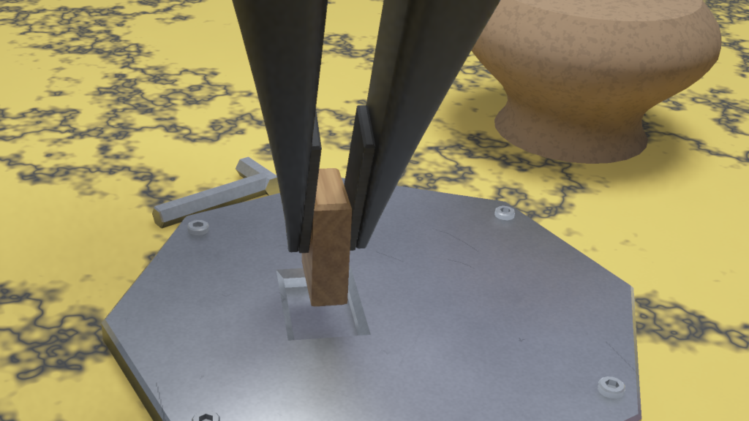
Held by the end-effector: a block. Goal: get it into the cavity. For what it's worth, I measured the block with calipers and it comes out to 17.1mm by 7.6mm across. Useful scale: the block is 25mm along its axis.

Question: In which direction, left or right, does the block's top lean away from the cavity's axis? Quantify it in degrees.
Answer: 0 degrees

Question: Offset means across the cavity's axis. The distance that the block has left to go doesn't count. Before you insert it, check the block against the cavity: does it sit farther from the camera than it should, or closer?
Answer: Closer
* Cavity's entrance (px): [321, 300]
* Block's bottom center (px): [323, 285]
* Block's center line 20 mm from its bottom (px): [326, 205]
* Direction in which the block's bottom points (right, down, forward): [-0.05, 0.87, 0.49]
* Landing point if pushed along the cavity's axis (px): [323, 308]
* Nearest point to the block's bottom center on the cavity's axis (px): [321, 277]
